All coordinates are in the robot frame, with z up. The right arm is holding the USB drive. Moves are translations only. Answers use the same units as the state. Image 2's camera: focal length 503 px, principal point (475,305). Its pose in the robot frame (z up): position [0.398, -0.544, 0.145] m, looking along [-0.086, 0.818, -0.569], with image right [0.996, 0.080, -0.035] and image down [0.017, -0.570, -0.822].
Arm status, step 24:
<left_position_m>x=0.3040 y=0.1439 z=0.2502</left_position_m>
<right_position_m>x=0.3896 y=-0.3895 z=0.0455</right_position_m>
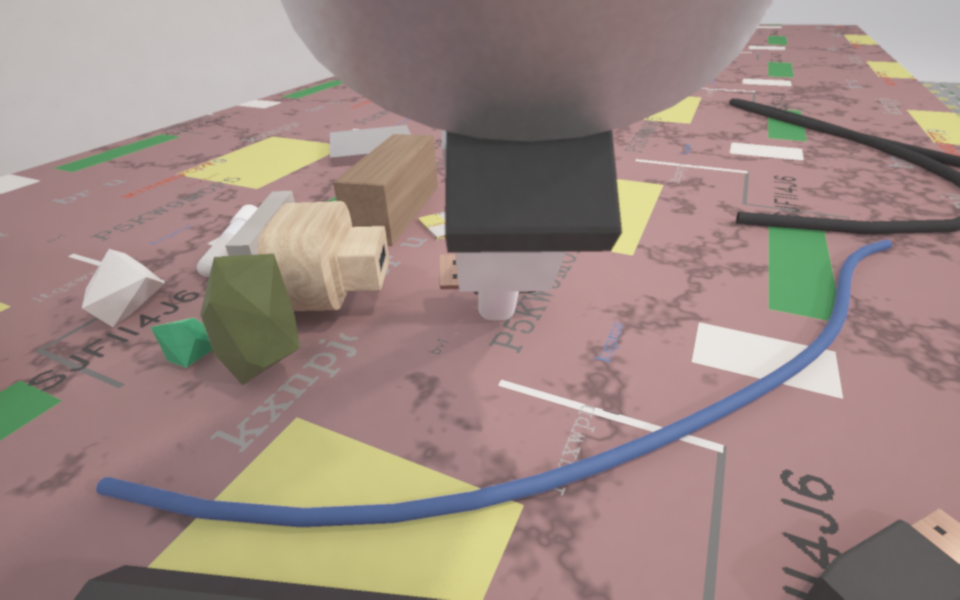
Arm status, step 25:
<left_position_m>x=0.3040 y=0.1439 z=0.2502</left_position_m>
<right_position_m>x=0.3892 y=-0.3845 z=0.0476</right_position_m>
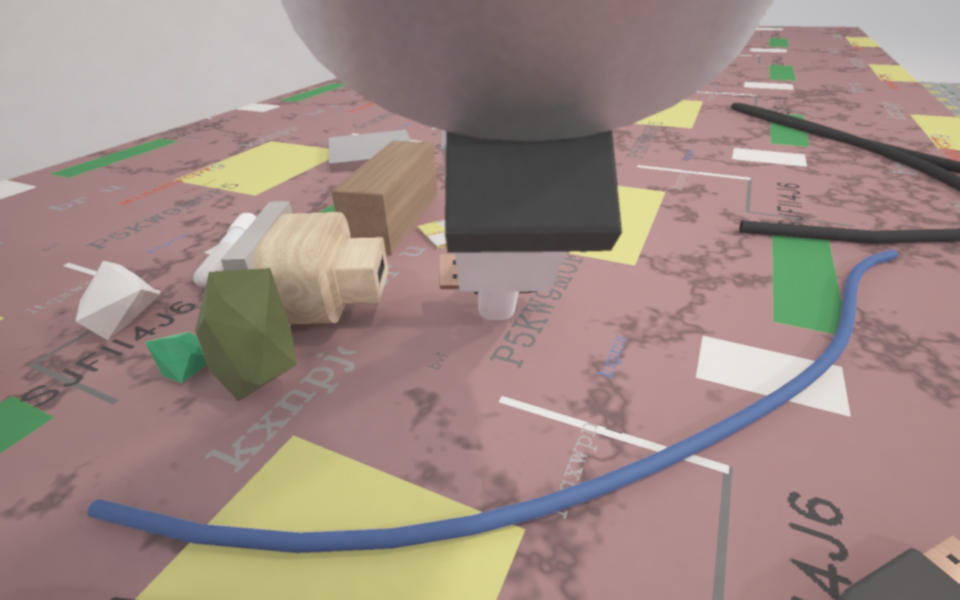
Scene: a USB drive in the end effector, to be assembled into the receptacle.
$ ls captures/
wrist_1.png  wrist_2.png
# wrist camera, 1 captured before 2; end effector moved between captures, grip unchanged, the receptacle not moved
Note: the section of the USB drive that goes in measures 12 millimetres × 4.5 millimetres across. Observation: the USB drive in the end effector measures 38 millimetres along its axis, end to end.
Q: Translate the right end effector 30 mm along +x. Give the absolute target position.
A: x=0.4192 y=-0.3845 z=0.0476
